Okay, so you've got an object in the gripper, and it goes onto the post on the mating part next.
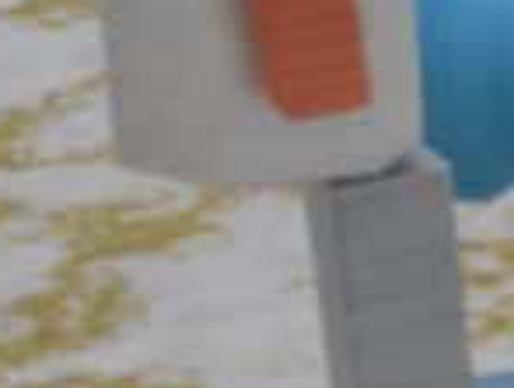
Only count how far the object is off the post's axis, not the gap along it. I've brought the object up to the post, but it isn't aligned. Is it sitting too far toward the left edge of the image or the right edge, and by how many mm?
The left edge, 10.0 mm

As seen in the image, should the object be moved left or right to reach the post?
Right

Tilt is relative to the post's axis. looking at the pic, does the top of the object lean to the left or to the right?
right

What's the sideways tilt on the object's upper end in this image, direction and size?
Right, 3°

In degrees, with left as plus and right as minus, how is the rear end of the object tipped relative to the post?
-3°

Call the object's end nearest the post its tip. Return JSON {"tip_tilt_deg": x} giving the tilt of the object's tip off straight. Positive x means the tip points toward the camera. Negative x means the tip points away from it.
{"tip_tilt_deg": 3}

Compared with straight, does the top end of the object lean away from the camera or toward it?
away
